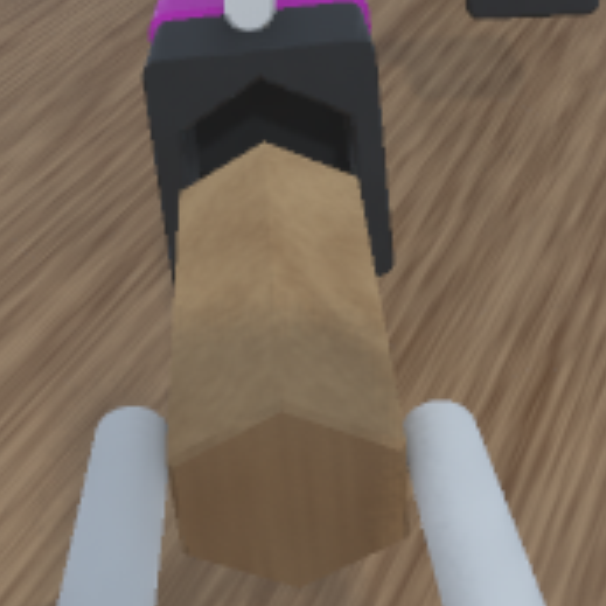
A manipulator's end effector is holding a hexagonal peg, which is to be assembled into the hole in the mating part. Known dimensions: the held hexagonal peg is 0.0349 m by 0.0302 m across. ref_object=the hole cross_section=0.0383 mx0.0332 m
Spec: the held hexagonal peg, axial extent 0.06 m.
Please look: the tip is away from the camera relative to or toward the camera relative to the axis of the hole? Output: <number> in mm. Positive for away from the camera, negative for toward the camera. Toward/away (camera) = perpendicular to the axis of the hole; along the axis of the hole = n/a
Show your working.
Tip at x=272, y=223, hole at x=271, y=172
Gap along the axis ≈ 28.5 mm
Pushed straight in, it lands at x=270, y=161
Its miss has a component of 11.1 px toward the camera
Scale that way ≈ 4.7 px/mm
Offset = 11.1 / 4.7 = 2.4 mm
Answer: -2.4
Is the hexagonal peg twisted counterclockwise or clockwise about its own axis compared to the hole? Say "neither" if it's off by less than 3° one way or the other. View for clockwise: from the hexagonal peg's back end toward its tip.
neither
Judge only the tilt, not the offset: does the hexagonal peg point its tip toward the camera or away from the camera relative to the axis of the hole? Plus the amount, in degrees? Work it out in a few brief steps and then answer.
Tip at x=272, y=223
50 mm back along its center line: x=287, y=446
If it were straight, that would be at x=276, y=386
The difference has a component of 64.6 px away from the camera
At about 6.45 px/mm, that's 64.6 / 6.45 = 10.0 mm
Its back end leans asin(10.0 / 50) = 12° that way, so its tip points toward the camera
Answer: Toward, 12°
